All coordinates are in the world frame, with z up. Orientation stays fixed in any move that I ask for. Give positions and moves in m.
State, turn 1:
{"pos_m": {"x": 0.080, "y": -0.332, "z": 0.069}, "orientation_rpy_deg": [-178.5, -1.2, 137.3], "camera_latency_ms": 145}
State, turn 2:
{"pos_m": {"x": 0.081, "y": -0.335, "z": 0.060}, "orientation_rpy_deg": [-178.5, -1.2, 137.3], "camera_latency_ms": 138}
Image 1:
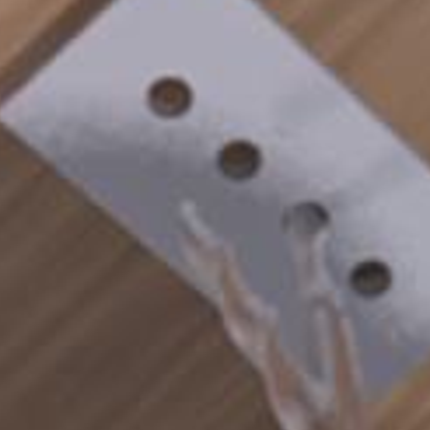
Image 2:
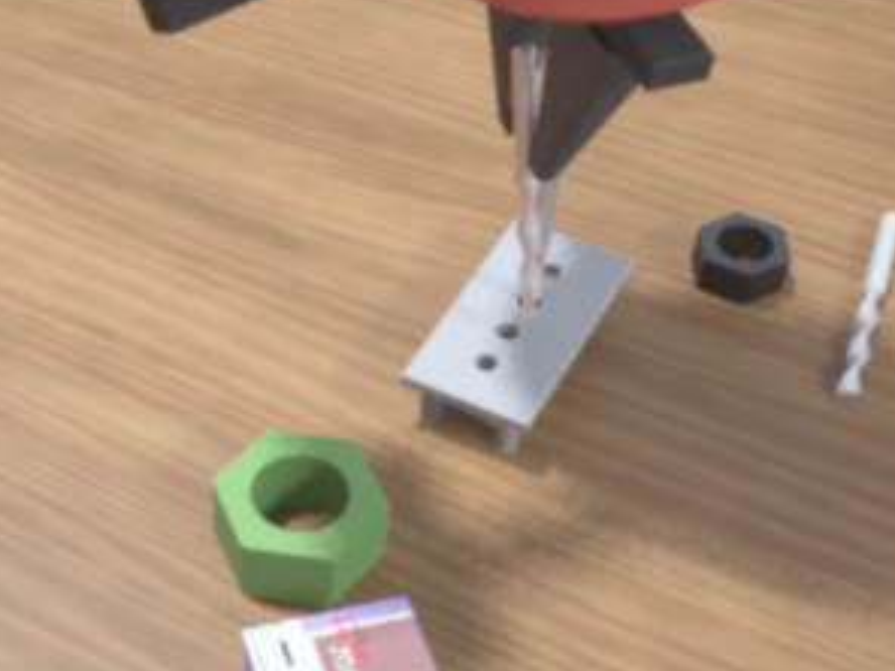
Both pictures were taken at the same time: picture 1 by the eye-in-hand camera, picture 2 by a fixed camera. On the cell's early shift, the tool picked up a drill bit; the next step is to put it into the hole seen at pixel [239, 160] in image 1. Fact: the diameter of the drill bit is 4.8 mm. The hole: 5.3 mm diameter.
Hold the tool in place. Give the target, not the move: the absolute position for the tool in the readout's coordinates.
{"x": 0.081, "y": -0.335, "z": 0.060}
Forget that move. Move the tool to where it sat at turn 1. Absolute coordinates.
{"x": 0.080, "y": -0.332, "z": 0.069}
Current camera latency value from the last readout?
138 ms
